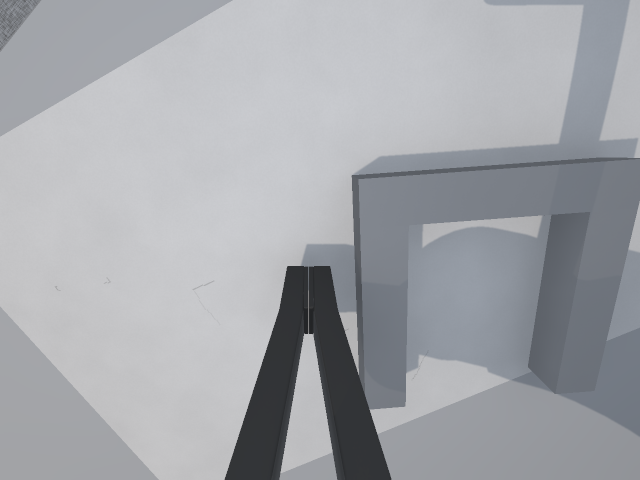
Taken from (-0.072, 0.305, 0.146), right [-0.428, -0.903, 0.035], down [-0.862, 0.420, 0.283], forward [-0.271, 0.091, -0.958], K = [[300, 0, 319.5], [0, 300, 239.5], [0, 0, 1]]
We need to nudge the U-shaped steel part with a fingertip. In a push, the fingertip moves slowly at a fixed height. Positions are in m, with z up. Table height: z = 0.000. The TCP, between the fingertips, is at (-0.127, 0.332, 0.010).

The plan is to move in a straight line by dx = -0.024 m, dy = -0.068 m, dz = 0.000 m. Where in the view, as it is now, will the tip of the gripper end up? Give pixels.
(453, 264)

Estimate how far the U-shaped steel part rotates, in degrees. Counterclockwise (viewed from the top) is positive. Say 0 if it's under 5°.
0
